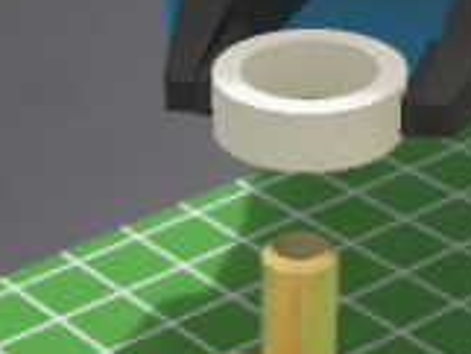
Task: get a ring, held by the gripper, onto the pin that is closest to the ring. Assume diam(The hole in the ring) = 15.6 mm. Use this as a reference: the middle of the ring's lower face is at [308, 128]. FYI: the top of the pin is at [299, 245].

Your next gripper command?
It's lined up and straight, so guide it straight on.
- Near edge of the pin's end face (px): [299, 260]
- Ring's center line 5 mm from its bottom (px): [309, 88]
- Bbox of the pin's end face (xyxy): [271, 231, 328, 259]
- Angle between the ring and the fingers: 90°
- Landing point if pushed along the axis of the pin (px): [307, 245]
